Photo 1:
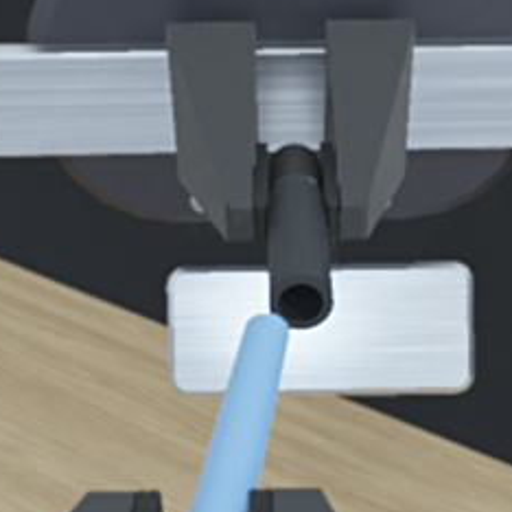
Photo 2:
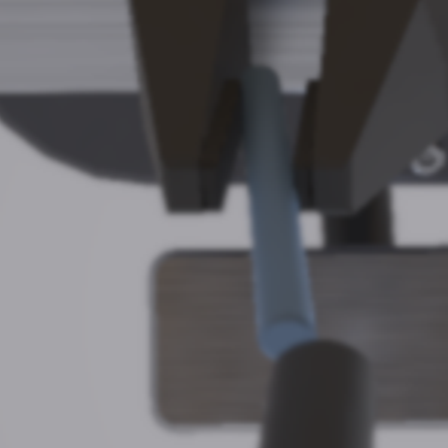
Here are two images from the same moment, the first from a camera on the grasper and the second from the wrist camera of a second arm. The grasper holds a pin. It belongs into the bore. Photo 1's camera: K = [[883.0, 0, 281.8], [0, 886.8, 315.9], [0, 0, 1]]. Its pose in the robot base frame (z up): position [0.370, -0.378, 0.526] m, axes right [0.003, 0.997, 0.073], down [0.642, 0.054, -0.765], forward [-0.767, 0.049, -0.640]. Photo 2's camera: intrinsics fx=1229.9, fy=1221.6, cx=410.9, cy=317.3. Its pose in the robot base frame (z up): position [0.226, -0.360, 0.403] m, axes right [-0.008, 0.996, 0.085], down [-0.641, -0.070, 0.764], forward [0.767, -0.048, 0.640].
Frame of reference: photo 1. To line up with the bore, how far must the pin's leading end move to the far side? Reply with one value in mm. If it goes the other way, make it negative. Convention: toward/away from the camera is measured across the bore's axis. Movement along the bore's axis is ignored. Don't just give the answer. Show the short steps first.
Tip at (267, 329), bore at (300, 303)
Gap along the axis ≈ 11.4 mm
Pushed straight in, it lands at (268, 270)
Its miss has a component of 33.0 px to the near side
Scale that way ≈ 7.4 px/mm
Offset = 33.0 / 7.4 = 4.5 mm
Answer: 4.5
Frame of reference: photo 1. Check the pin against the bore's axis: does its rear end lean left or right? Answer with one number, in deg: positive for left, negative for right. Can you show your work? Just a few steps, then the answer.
Tip at (267, 329)
20 mm back along its center line: (232, 466)
If it were straight, that would be at (266, 467)
The difference has a component of 34.0 px left
At about 11.93 px/mm, that's 34.0 / 11.93 = 2.8 mm
Its rear end leans asin(2.8 / 20) = 8° that way, so its tip points right
Answer: 8
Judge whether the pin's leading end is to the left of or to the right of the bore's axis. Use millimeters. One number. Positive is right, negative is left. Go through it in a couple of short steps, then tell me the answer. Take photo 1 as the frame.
Tip at (267, 329), bore at (300, 303)
Gap along the axis ≈ 11.4 mm
Pushed straight in, it lands at (268, 270)
Its miss has a component of 32.2 px left
Scale that way ≈ 8.74 px/mm
Offset = 32.2 / 8.74 = 3.7 mm
Answer: -3.7
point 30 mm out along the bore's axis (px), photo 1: (310, 492)
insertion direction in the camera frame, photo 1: [-0.01, -0.57, 0.83]
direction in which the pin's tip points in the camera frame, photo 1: [0.13, -0.56, 0.82]
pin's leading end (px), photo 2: (287, 340)
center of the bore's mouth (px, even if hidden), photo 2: (322, 382)
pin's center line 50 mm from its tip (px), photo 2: (261, 91)
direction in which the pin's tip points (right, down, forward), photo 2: [0.14, 0.56, -0.82]
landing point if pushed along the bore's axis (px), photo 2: (274, 430)
